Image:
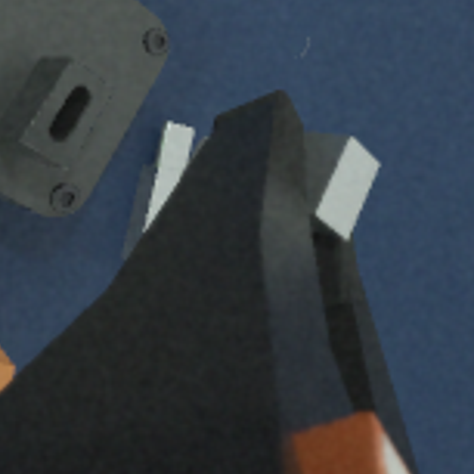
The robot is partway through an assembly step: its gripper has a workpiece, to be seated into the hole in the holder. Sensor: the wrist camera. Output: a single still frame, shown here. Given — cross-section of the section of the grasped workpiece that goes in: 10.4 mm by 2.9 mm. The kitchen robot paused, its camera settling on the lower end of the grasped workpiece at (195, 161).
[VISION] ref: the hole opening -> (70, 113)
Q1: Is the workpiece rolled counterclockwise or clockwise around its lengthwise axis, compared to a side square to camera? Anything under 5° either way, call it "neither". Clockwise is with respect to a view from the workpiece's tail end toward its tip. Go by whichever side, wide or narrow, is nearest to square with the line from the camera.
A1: clockwise
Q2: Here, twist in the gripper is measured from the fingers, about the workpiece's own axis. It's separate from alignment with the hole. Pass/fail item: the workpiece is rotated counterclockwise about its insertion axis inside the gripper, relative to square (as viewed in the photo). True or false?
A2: True
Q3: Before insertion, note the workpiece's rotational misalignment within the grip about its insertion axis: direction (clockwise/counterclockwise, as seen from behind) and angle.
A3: Counterclockwise, 19.2°
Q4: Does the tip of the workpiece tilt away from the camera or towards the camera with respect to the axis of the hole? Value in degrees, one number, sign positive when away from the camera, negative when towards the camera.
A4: 0.0
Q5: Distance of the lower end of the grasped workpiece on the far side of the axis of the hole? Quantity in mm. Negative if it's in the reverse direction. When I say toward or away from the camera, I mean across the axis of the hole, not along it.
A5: +12.9
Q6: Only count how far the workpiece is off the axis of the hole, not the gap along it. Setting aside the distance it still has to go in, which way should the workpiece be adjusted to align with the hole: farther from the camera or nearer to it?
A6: Nearer
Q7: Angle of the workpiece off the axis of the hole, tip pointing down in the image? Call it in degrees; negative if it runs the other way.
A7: +0.1
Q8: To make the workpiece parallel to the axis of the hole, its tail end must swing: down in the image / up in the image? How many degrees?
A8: 0.1° down
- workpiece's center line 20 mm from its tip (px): (265, 173)
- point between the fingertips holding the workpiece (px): (284, 167)
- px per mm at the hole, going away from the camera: 4.6
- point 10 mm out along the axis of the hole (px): (94, 116)
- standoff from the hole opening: 27.4 mm
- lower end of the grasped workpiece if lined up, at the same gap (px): (141, 122)
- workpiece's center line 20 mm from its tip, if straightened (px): (265, 173)
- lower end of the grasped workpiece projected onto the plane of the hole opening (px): (121, 148)
